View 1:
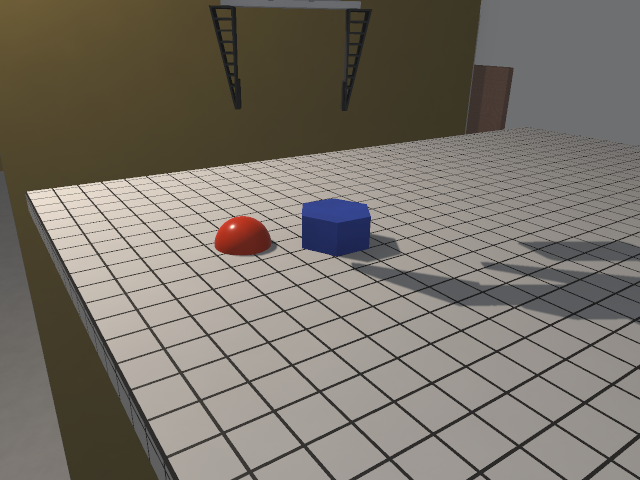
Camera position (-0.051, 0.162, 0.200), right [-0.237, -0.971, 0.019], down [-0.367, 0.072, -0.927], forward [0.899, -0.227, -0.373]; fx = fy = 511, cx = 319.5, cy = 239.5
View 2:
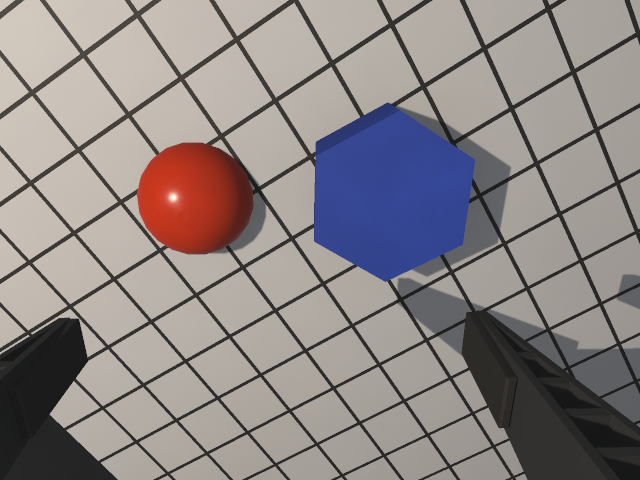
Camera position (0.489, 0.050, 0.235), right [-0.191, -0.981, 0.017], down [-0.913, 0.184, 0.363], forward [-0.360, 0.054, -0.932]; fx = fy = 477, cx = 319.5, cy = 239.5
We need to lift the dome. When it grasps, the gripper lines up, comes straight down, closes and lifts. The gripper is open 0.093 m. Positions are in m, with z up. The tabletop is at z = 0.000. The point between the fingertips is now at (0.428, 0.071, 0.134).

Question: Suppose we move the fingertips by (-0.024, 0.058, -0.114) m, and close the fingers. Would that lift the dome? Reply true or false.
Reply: false

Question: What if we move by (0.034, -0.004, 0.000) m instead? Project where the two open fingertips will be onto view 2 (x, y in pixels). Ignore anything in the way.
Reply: (42, 204) and (466, 198)

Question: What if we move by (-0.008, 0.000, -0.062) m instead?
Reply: (166, 264) and (415, 260)

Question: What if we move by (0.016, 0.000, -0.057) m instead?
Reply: (140, 206) and (410, 203)
